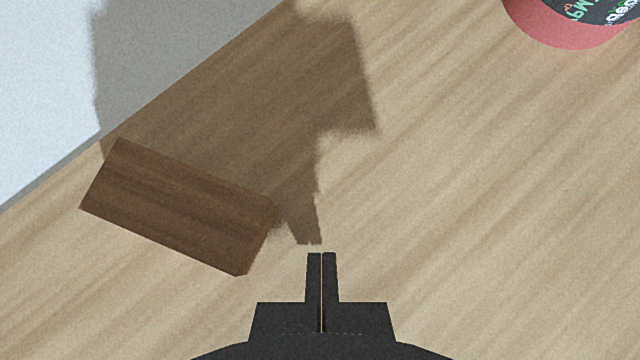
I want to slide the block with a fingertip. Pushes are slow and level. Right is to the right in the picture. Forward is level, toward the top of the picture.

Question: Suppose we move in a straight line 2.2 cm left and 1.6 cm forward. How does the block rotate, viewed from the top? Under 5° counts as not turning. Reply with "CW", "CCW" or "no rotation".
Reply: CCW

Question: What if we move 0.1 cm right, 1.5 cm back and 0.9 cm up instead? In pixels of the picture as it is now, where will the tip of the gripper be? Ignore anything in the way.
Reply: (325, 319)

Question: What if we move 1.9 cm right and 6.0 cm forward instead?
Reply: (373, 92)
